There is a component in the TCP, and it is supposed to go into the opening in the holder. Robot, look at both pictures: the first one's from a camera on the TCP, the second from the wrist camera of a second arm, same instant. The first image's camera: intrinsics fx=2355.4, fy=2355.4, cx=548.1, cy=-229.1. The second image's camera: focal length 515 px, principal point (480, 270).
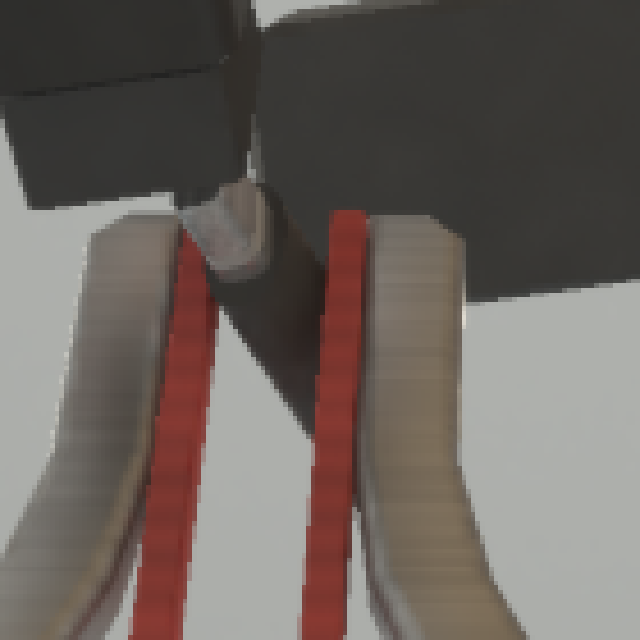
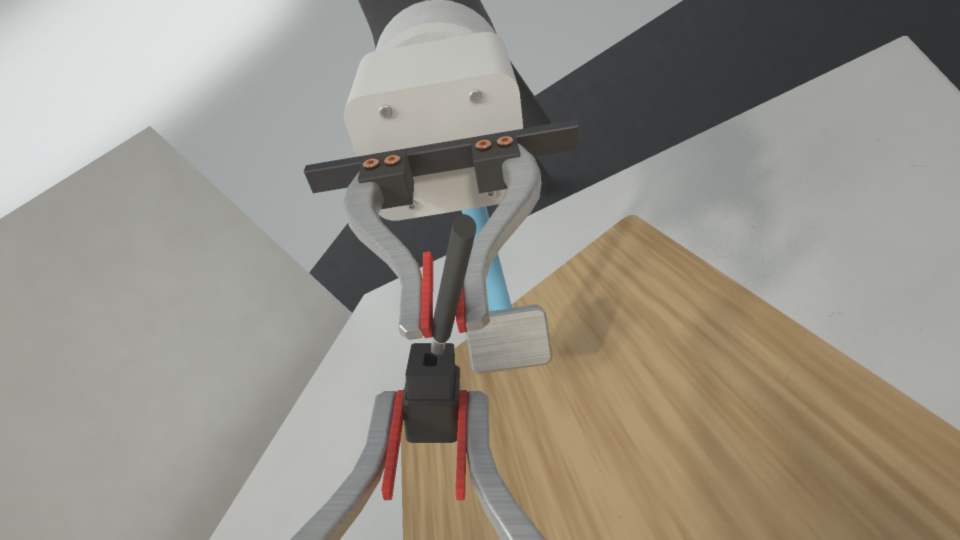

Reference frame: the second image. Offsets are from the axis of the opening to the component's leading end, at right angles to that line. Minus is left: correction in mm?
-2 mm
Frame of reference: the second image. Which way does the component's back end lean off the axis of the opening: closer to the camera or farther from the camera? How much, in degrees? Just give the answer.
Closer, 12°
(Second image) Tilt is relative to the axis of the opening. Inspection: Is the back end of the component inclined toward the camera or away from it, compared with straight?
The back end is inclined 12° toward the camera.
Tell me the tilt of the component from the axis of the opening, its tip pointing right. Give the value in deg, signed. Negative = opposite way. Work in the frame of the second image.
-10
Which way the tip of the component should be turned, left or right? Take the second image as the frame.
It should be turned to the right.
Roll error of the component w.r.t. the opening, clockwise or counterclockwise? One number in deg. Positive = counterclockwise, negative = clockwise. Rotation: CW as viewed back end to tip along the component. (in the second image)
+1
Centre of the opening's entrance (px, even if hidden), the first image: (149, 119)
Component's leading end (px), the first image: (198, 171)
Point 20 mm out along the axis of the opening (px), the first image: (218, 376)
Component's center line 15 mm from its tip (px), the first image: (295, 321)
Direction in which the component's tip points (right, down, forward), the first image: [-0.33, -0.74, -0.59]
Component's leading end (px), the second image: (437, 347)
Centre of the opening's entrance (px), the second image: (430, 359)
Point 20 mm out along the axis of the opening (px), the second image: (427, 298)
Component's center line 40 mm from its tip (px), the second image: (463, 229)
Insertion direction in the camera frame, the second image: [0.00, 0.88, 0.47]
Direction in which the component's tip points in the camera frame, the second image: [-0.20, 0.77, 0.61]
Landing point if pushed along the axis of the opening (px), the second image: (438, 358)
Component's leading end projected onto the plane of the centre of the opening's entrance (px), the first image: (183, 115)
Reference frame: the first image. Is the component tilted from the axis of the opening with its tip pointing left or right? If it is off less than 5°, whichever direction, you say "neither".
Left
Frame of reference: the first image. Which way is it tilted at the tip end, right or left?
left
